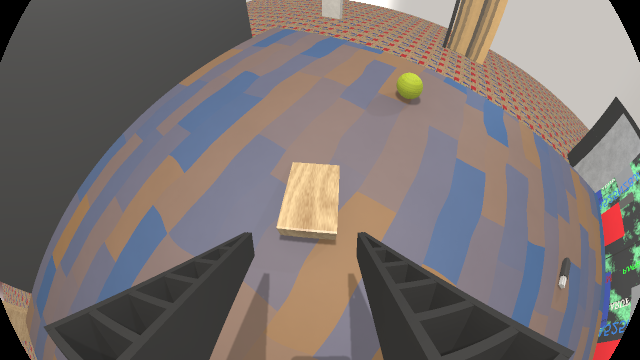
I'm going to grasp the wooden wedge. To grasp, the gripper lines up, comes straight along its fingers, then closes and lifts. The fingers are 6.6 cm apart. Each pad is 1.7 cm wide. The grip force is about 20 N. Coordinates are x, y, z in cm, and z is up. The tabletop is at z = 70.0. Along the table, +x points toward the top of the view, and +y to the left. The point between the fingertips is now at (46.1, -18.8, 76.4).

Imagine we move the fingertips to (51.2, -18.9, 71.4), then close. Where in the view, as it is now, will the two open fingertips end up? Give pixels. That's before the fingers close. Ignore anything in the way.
(276, 205) and (346, 204)

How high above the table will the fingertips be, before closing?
1.4 cm

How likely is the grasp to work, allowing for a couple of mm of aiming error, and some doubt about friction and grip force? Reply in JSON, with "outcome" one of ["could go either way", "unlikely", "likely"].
{"outcome": "likely"}
